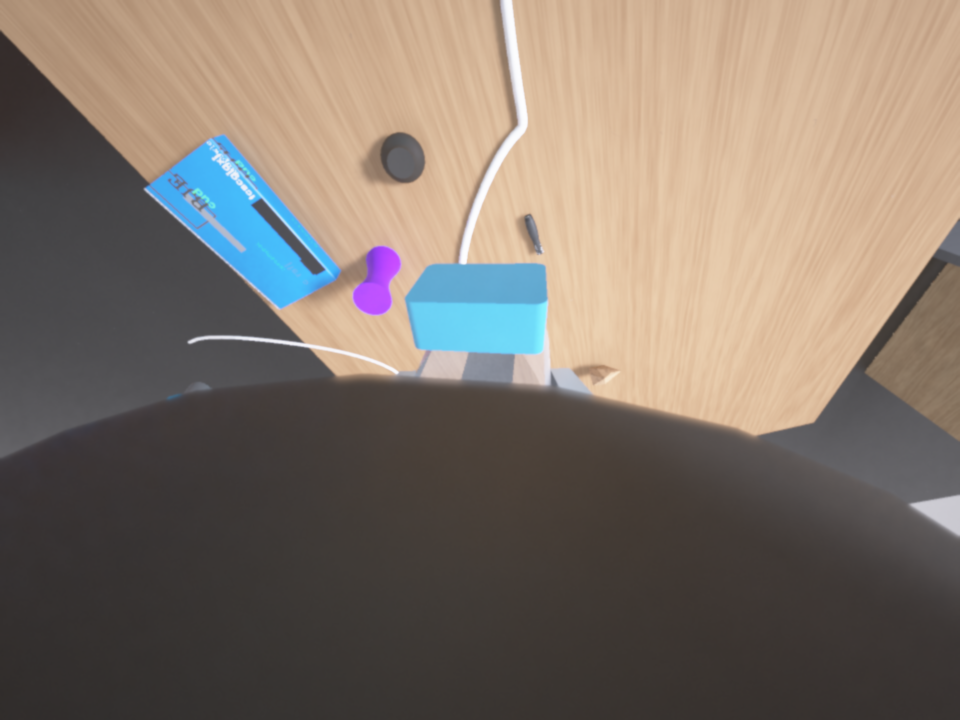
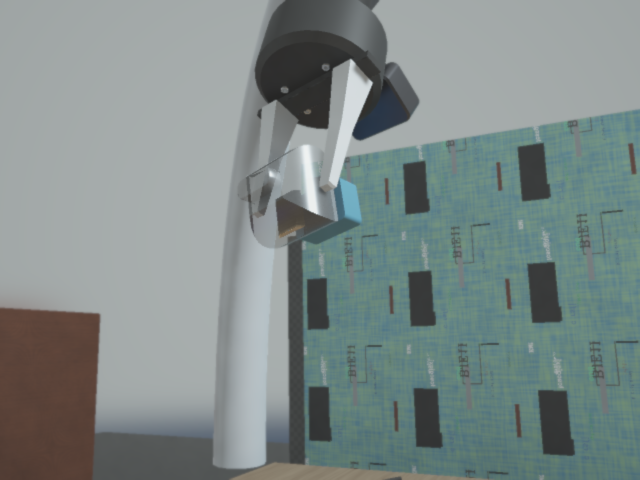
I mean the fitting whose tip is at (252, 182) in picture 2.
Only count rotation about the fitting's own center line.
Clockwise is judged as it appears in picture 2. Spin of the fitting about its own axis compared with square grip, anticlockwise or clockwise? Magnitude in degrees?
6° anticlockwise
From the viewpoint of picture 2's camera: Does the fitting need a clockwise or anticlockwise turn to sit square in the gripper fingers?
Clockwise
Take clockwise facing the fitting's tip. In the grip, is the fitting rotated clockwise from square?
No
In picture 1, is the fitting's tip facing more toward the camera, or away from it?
Away
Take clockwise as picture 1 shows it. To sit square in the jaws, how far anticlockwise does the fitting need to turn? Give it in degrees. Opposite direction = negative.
6
